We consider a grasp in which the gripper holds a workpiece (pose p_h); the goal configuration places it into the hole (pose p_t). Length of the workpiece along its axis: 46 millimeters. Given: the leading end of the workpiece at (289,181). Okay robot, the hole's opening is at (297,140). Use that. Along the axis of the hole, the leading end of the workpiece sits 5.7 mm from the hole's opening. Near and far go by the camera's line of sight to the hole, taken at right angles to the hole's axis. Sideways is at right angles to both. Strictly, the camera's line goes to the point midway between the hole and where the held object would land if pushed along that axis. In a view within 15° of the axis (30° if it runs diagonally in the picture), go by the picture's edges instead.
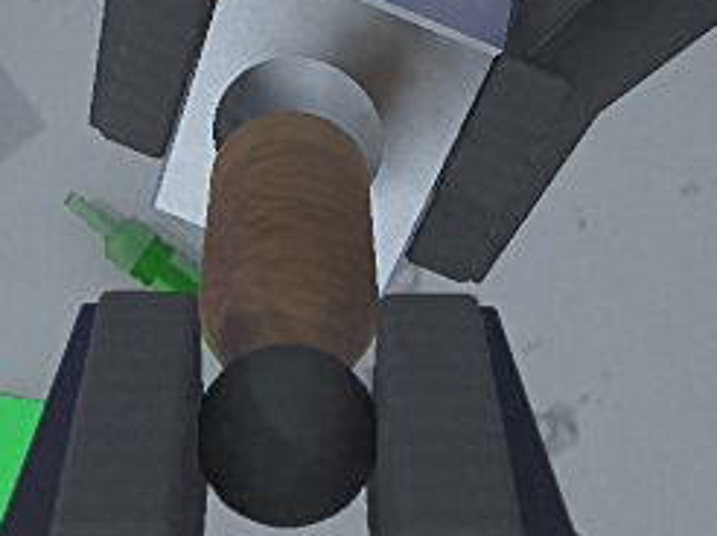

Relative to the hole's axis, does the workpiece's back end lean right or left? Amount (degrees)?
11° right
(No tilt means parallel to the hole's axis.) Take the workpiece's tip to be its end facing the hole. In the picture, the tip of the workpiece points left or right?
left
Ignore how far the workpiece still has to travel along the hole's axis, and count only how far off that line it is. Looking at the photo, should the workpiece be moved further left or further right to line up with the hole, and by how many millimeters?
Further left, 1 mm
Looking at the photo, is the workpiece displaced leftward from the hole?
No
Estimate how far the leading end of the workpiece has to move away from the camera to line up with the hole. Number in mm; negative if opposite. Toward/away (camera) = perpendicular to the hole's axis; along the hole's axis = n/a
-1
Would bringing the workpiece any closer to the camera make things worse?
No
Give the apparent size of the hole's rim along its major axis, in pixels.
174
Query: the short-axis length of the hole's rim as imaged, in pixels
157
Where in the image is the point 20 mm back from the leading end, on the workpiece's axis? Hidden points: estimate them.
(288,294)
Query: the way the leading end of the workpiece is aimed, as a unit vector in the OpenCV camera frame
[0.01, -0.66, 0.76]
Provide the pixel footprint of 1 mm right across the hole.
9.7
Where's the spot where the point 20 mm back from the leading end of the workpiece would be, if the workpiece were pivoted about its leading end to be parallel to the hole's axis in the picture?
(246,286)
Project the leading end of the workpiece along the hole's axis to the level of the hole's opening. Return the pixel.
(300,156)
